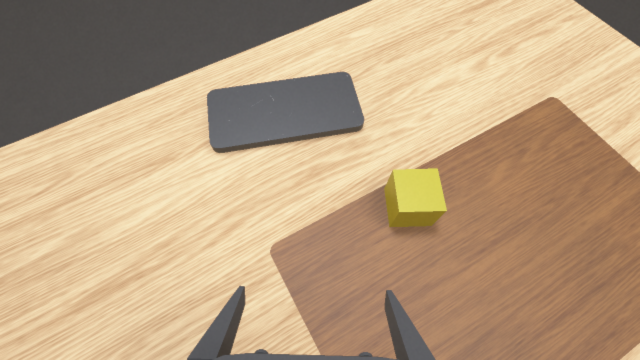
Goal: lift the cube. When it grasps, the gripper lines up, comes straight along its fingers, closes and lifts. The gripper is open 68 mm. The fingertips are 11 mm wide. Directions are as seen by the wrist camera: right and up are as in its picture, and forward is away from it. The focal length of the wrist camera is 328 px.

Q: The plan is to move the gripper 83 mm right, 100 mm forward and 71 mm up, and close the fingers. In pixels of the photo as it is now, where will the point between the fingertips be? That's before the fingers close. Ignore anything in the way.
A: (421, 161)

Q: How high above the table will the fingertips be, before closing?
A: 52 mm

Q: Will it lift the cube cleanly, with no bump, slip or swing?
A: No
